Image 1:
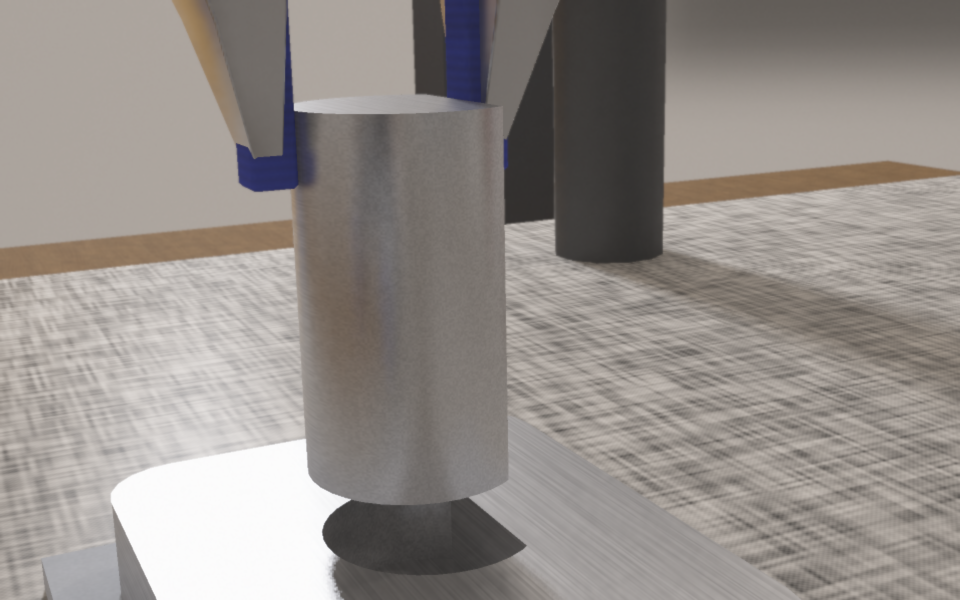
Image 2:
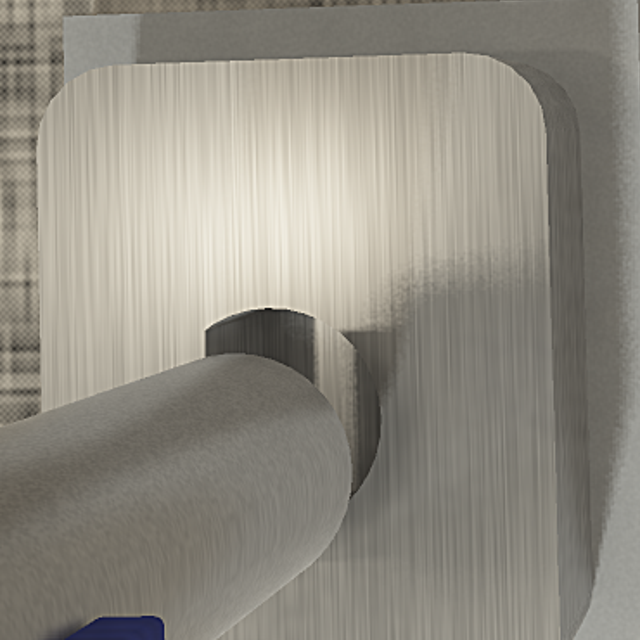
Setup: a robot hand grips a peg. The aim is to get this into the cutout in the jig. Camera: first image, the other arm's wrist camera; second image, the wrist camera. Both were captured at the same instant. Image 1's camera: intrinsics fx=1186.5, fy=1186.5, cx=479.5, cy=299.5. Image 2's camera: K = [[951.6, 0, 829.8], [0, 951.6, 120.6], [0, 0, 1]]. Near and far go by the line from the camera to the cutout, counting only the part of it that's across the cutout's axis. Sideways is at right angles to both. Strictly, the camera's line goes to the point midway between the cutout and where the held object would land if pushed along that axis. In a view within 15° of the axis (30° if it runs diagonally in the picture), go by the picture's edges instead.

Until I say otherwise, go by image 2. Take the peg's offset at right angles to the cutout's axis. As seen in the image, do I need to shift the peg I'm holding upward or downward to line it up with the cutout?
upward
